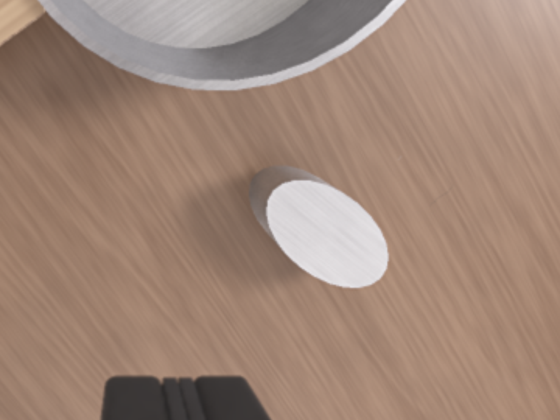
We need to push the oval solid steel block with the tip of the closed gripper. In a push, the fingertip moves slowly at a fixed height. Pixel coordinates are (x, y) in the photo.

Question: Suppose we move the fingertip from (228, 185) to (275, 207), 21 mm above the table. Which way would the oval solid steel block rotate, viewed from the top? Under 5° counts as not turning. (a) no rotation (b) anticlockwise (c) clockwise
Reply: a
